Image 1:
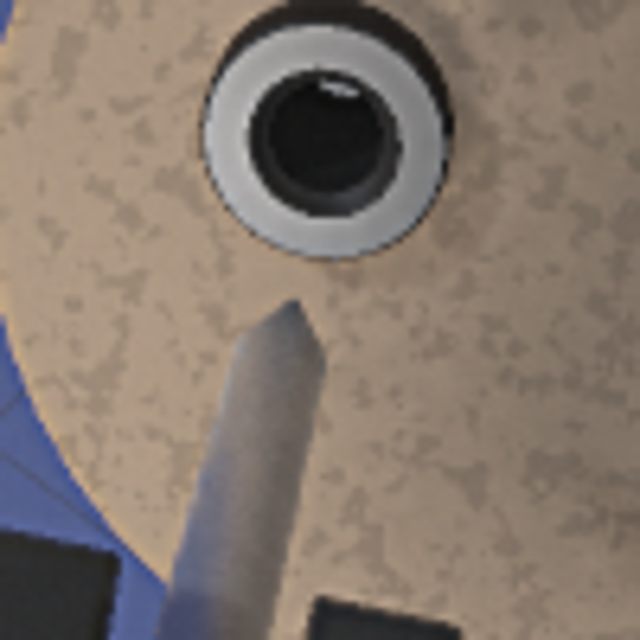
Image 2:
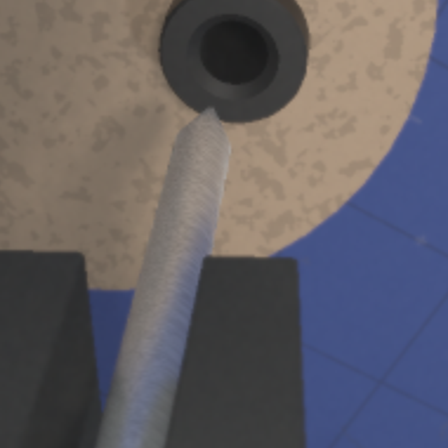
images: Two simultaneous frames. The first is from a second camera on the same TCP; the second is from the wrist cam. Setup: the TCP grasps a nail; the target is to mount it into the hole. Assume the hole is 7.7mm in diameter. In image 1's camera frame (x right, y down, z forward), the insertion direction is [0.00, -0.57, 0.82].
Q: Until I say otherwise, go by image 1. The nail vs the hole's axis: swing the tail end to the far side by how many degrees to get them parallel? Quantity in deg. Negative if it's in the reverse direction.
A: -0.9
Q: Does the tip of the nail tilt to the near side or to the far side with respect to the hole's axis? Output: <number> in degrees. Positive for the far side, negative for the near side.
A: -0.9
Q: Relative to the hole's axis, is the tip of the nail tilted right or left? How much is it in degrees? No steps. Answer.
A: right, 0.2 deg
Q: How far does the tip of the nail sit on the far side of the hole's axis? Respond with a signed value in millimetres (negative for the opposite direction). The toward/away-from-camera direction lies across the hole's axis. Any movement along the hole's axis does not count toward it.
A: +3
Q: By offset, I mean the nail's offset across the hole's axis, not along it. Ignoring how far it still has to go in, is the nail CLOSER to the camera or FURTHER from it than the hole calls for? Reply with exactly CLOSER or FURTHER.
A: FURTHER
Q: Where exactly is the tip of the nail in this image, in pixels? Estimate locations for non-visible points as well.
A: (294, 304)
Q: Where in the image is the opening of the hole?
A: (324, 145)
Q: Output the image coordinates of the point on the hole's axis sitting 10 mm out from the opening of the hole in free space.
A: (310, 201)
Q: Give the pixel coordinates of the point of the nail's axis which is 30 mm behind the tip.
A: (232, 557)
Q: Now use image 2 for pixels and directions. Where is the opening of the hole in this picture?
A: (232, 57)
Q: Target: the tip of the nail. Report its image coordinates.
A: (210, 110)
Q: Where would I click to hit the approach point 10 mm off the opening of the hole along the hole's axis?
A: (224, 97)
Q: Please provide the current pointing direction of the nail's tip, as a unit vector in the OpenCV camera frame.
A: [0.00, -0.59, 0.81]
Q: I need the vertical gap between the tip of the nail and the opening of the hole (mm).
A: 19 mm
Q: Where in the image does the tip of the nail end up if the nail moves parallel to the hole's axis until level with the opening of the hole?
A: (228, 32)
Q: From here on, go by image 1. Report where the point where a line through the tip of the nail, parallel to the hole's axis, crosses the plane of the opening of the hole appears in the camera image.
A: (321, 188)
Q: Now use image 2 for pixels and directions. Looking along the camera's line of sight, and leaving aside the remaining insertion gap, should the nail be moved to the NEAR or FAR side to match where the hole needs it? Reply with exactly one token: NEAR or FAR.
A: FAR
